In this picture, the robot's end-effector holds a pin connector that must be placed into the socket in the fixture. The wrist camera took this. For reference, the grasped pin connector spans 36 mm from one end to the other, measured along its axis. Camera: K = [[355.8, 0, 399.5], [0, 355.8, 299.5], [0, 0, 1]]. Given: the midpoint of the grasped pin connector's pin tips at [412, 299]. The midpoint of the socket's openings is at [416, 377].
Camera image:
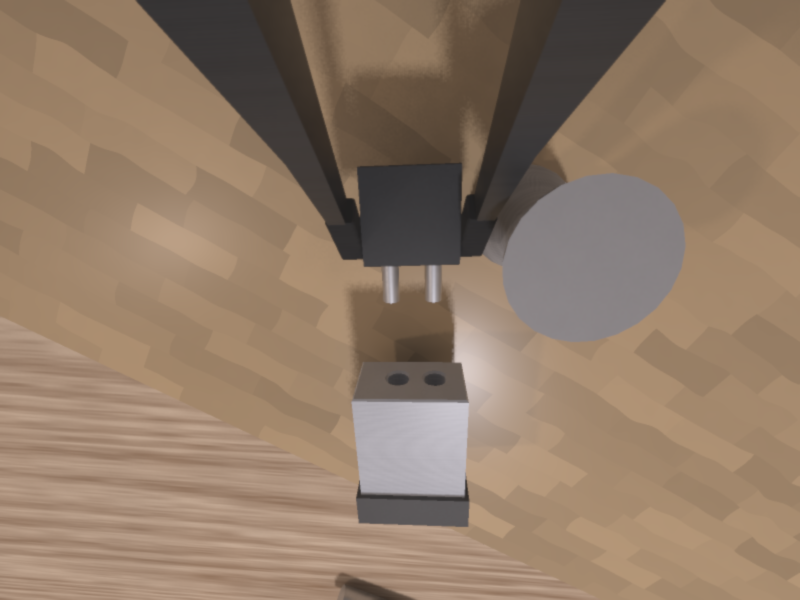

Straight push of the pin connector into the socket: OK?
Not yet. Swing the pin connector's tail end 2° closer to the camera, pivoting on its tip. Turn it 2° clockwise, as seen from its tail end. Move the pin connector 3.6 mm farther from the camera. Then slide it straight in.
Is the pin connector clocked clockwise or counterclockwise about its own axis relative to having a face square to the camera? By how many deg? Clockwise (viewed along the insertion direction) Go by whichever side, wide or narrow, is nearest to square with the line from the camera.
0°
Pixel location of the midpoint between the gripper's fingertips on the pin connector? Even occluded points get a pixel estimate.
[411, 246]
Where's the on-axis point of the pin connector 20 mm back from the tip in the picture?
[410, 229]
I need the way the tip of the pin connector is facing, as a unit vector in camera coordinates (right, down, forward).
[0.03, 0.94, 0.34]
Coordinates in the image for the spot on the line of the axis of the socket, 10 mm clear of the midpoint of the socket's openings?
[415, 351]
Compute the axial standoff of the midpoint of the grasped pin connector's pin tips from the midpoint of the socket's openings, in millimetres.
29.1
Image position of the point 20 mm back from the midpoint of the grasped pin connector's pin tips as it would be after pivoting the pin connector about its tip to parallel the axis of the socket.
[410, 230]
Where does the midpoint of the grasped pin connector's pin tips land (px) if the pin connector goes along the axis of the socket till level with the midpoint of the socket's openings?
[414, 384]
